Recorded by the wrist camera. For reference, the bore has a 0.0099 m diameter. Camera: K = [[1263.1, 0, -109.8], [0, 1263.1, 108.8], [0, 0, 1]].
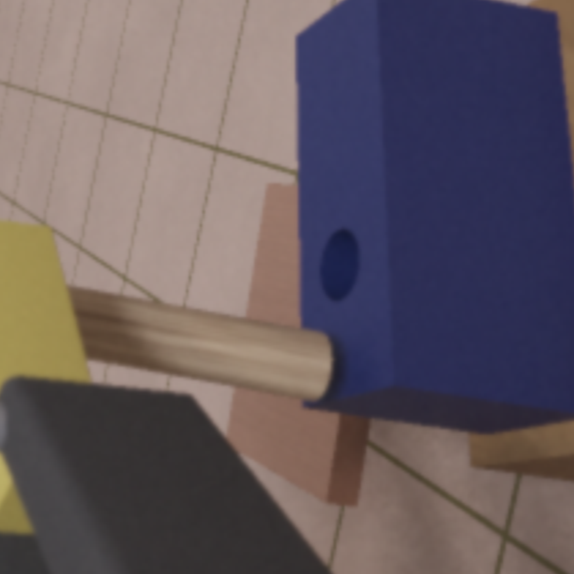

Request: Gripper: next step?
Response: Swing the held cylinder's tail end 5.3 degrees to the near side, pivoting on its tip. Shift the held cylinder 13.8 mm toward the top of the picture and 3.0 mm to the far side. Then push it straight in.
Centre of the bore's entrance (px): (339, 264)
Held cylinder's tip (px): (315, 366)
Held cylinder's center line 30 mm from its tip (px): (95, 325)
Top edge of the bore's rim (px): (343, 228)
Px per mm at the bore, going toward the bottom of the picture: 7.4
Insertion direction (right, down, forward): [0.97, 0.17, 0.16]
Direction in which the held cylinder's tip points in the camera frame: [0.98, 0.19, 0.07]
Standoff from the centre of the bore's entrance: 3.4 mm
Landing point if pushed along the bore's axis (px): (338, 369)
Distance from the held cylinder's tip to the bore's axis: 14.1 mm
